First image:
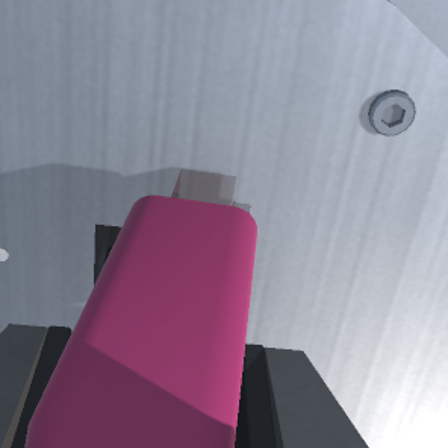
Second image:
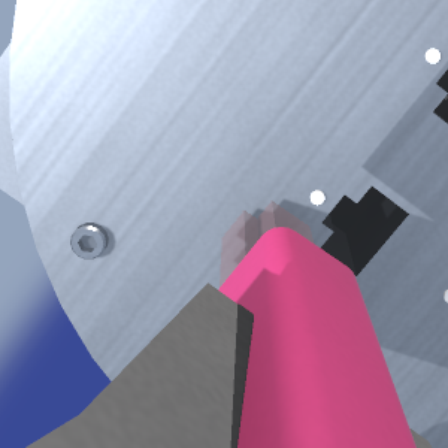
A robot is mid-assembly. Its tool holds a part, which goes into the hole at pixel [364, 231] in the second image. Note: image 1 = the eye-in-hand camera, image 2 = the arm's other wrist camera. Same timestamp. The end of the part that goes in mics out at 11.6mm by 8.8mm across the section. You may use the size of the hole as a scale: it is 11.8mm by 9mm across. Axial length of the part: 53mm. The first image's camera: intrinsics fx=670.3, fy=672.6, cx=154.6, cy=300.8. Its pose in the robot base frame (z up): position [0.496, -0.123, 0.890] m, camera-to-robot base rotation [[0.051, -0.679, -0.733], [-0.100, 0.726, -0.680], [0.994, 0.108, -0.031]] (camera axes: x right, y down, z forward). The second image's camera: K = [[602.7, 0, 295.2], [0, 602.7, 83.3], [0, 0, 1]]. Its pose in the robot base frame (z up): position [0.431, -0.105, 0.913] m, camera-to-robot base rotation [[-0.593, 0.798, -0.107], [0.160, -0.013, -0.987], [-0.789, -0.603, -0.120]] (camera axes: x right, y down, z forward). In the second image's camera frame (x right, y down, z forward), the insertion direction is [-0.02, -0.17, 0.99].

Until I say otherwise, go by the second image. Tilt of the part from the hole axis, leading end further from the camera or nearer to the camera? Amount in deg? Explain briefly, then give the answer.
If it were straight, the part would be seen about 24° from end-on
It's seen about 28° from end-on
Its rear end leans 28 - 24 = 4° further from the camera, so its leading end points nearer to the camera
=> 4 deg nearer

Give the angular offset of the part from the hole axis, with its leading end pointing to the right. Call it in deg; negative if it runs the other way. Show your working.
Leading end at [265, 244]
30 mm back along its center line: [279, 403]
If it were straight, that would be at [256, 388]
The difference has a component of 20.9 px to the right
At about 11.15 px/mm, that's 20.9 / 11.15 = 1.9 mm
Its rear end leans asin(1.9 / 30) = 4° that way, so its leading end points to the left
=> -4
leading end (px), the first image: [203, 215]
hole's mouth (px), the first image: [119, 266]
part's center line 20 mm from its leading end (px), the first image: [180, 304]
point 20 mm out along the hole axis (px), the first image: [95, 360]
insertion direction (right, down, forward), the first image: [0.09, -0.56, 0.83]
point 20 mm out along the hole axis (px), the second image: [389, 307]
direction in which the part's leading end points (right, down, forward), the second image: [-0.09, -0.22, 0.97]
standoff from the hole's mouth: 1.4 mm
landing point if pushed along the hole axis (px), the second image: [265, 240]
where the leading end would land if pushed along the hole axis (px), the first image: [203, 210]
